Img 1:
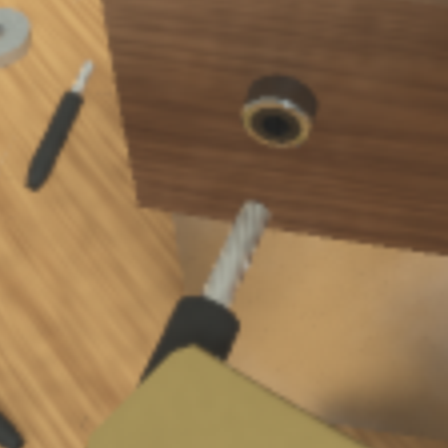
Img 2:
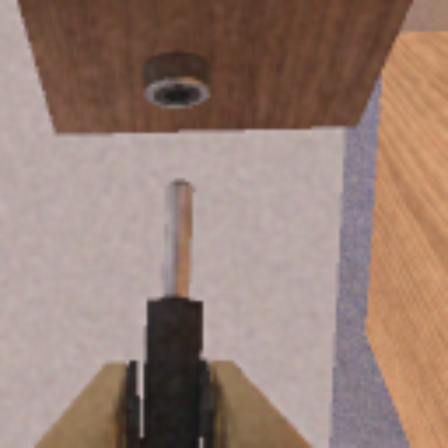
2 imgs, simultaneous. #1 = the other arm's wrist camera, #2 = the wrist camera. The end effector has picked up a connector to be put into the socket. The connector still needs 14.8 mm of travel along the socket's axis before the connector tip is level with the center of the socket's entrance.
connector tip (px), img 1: (257, 209)
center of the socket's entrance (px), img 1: (275, 125)
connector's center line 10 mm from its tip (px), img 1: (231, 266)
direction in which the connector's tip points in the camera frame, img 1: [0.27, -0.67, 0.69]
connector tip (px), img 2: (180, 182)
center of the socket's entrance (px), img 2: (177, 95)
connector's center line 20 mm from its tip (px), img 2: (174, 315)
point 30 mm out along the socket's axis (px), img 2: (182, 281)
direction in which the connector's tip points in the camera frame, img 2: [0.05, -0.98, 0.19]
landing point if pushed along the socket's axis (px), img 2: (177, 93)
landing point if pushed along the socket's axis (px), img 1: (279, 126)
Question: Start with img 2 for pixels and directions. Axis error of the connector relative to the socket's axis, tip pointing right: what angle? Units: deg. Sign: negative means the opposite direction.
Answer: 4
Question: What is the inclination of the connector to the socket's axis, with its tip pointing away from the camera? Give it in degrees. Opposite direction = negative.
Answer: -7
